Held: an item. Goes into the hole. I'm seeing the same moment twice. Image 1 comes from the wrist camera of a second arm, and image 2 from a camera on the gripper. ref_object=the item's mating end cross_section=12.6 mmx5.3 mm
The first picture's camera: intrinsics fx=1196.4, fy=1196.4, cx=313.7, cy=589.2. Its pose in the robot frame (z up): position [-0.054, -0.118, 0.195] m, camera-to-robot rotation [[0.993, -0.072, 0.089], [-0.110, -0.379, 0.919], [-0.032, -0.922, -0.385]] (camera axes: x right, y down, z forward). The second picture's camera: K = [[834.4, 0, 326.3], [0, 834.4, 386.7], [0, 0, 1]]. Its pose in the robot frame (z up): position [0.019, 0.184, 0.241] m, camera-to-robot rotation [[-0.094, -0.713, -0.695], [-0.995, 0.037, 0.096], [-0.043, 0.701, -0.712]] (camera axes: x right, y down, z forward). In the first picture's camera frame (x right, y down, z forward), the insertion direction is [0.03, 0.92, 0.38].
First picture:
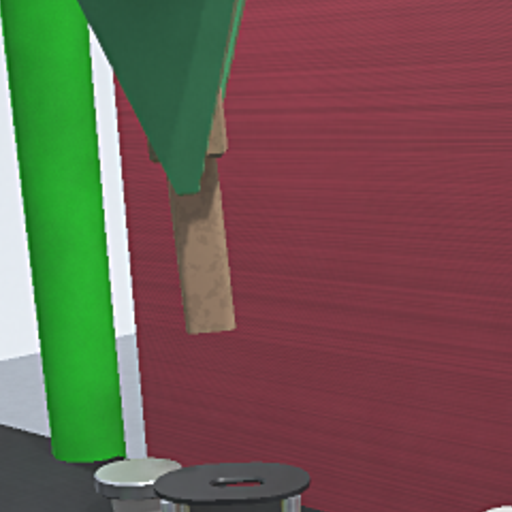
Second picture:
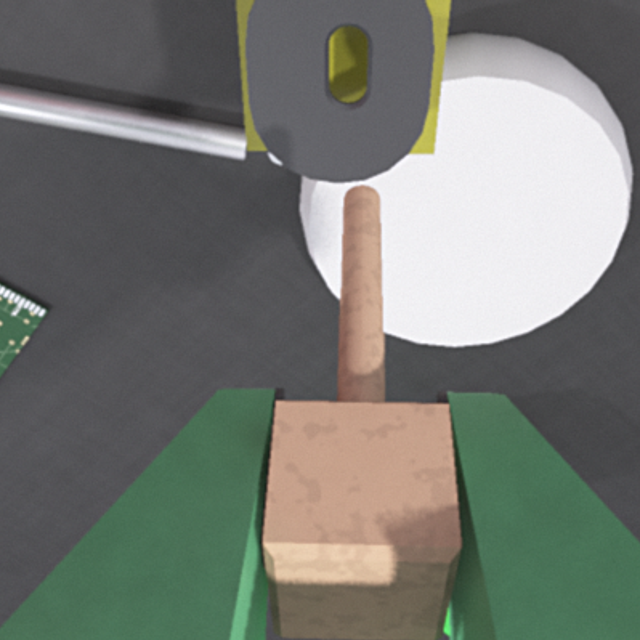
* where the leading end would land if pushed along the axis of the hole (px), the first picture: (221, 485)
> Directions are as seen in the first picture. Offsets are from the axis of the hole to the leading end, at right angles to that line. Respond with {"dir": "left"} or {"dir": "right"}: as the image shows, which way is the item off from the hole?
{"dir": "left"}
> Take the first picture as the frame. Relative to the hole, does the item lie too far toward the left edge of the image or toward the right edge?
It lies too far toward the left edge.
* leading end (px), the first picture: (211, 330)
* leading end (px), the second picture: (361, 221)
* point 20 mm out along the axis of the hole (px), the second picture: (345, 122)
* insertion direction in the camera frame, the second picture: [0.04, -0.70, 0.71]
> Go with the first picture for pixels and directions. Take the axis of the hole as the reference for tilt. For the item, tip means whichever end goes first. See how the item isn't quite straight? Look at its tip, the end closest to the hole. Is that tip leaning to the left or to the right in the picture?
Right
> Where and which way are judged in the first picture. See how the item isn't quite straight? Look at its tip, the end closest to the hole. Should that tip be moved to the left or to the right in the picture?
Left
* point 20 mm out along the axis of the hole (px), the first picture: (233, 409)
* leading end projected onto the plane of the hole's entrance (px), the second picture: (364, 92)
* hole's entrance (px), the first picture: (237, 481)
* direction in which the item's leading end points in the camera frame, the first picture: [0.09, 0.91, 0.40]
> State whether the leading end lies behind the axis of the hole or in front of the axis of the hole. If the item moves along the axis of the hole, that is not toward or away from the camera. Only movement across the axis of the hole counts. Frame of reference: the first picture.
in front
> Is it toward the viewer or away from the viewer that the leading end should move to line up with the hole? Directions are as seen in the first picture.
away
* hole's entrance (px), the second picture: (348, 68)
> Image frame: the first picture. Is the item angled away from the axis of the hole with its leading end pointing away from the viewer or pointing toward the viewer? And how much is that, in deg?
0°
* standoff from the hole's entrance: 41 mm
